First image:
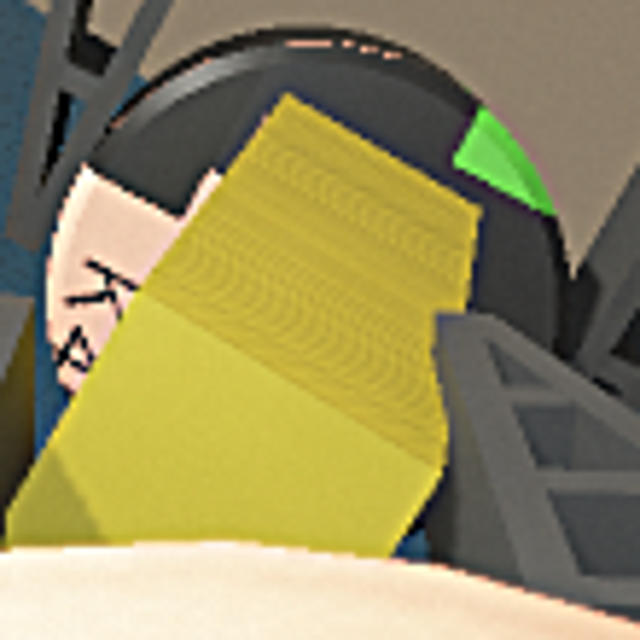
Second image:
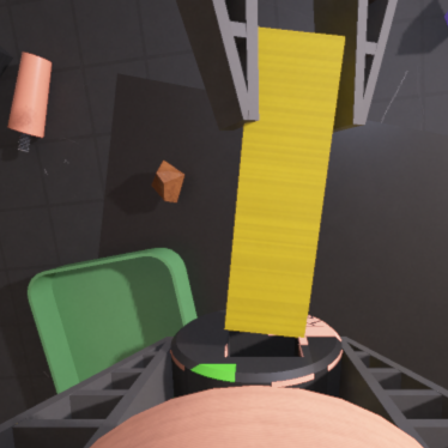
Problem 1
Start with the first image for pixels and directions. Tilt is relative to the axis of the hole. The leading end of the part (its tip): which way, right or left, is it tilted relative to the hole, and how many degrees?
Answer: Right, 8°
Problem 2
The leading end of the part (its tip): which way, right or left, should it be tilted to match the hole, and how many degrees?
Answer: Left, 8°
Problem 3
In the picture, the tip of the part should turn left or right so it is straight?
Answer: left
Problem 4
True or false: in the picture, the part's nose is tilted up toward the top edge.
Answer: True
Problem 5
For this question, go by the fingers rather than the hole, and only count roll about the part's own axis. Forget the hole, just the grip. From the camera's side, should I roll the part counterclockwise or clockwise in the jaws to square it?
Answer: counterclockwise
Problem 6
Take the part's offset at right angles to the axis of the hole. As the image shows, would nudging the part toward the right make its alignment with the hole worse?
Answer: Yes
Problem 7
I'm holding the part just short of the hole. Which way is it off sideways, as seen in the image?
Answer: Right.
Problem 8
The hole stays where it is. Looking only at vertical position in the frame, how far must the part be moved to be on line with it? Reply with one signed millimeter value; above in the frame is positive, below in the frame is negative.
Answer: -4 mm
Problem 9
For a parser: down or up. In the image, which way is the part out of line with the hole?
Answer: up
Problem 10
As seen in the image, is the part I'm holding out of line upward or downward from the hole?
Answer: upward
